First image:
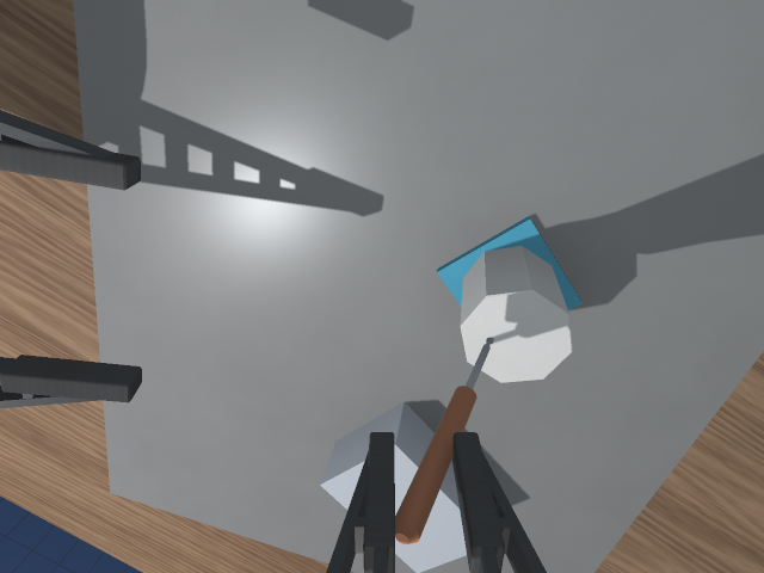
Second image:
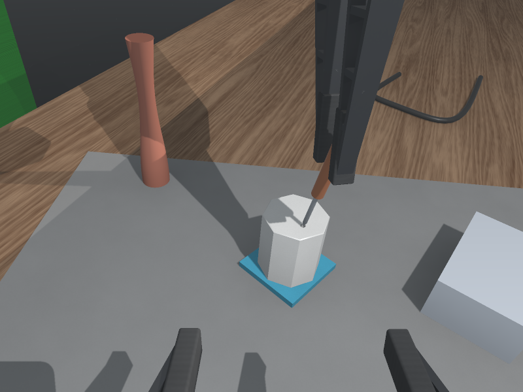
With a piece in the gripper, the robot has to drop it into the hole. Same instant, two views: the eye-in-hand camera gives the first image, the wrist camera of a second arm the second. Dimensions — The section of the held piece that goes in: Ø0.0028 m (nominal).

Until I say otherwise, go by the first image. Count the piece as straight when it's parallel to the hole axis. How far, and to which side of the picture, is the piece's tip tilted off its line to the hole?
14.7° to the right
